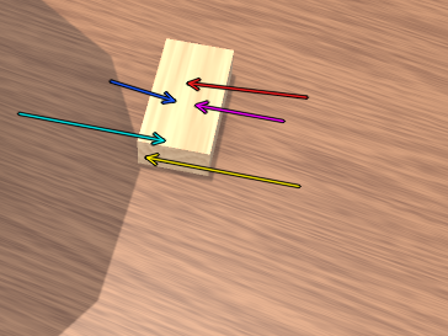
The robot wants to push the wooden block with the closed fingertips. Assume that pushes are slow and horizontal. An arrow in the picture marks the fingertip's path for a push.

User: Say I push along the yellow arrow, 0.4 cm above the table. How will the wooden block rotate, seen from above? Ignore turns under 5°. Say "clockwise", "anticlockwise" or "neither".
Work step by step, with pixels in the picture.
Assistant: The push goes from (299, 186) to (147, 157).
In the picture, it goes mostly left.
The center of mass is at (186, 105). Projected to the push's height, it's at (186, 110).
The push's line passes below the center of mass.
Pushing left, below the center of mass, turns it clockwise.
Answer: clockwise
